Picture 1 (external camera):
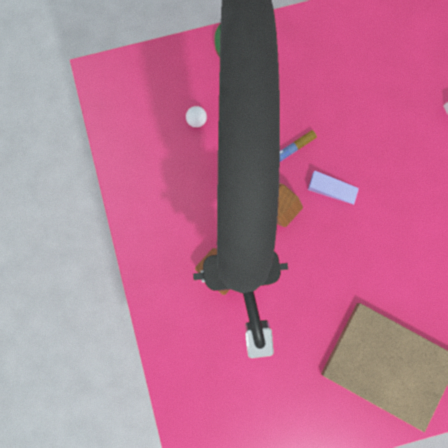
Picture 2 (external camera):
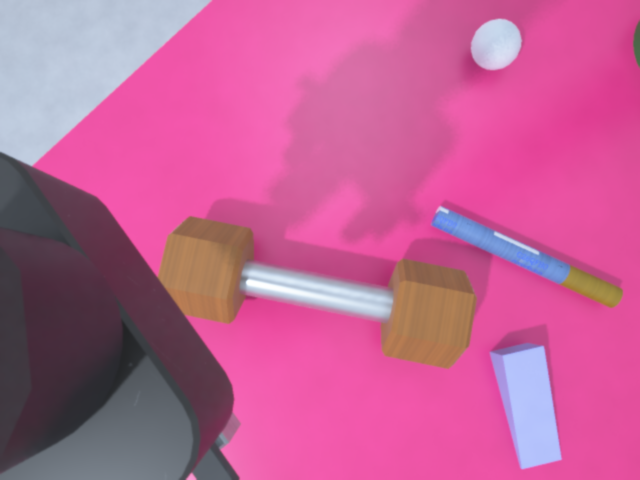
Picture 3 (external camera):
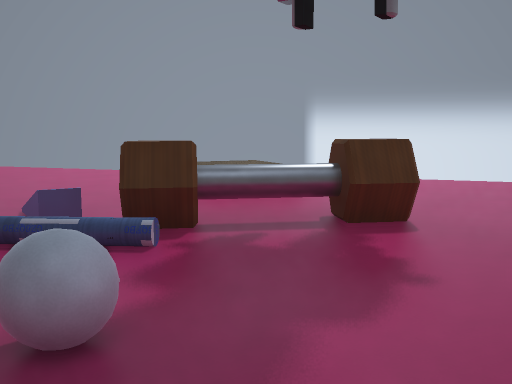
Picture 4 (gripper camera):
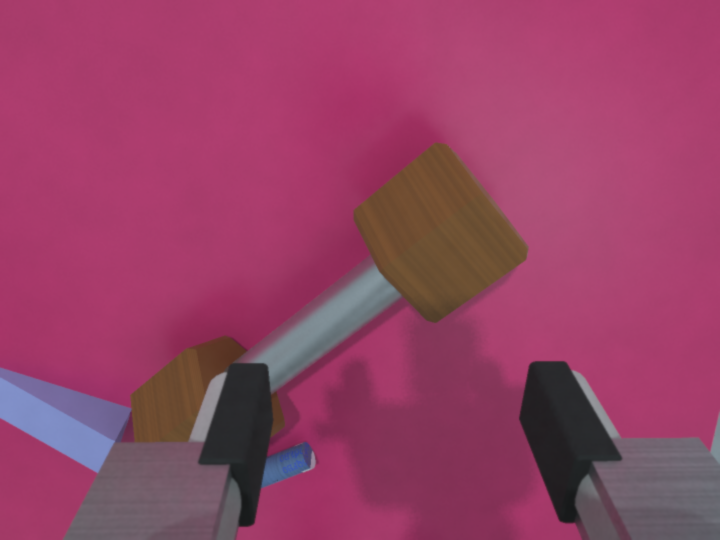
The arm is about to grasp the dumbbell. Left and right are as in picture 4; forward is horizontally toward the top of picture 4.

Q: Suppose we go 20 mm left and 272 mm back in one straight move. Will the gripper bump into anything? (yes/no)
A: no
